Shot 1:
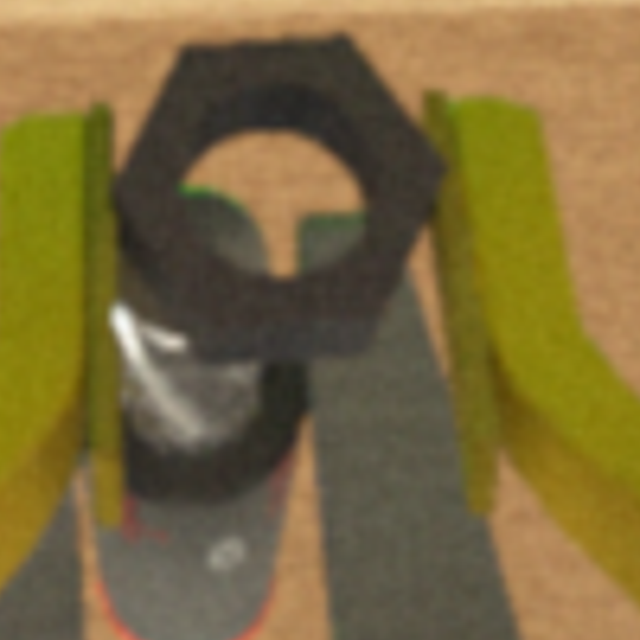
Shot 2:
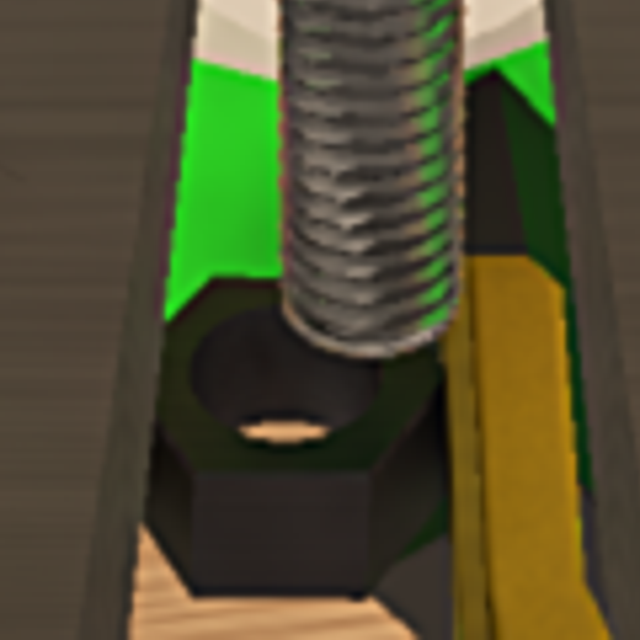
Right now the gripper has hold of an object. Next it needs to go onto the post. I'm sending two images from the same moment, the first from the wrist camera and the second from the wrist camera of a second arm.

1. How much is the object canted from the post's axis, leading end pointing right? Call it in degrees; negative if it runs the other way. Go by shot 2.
2

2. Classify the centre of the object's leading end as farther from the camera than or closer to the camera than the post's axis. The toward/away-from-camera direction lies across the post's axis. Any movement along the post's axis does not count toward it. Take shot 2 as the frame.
farther

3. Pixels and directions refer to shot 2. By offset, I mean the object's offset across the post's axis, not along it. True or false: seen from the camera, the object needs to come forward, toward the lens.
True

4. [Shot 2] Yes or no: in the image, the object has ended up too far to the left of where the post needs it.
Yes

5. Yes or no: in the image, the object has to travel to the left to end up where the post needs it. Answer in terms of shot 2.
No
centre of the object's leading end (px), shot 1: (270, 223)
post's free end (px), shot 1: (189, 263)
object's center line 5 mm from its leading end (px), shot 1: (275, 196)
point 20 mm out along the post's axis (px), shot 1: (190, 166)
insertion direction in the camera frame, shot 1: [0.02, 0.42, 0.91]
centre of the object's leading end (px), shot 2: (286, 369)
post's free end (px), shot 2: (370, 300)
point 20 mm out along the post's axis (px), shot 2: (370, 591)
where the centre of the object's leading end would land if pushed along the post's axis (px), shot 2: (285, 293)
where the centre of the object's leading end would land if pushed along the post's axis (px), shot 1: (268, 246)

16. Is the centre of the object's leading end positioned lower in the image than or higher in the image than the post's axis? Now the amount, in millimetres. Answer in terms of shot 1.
higher, 1 mm

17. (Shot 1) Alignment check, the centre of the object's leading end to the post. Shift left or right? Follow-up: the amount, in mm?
left, 5 mm

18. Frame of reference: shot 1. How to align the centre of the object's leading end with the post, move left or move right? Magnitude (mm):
left, 5 mm
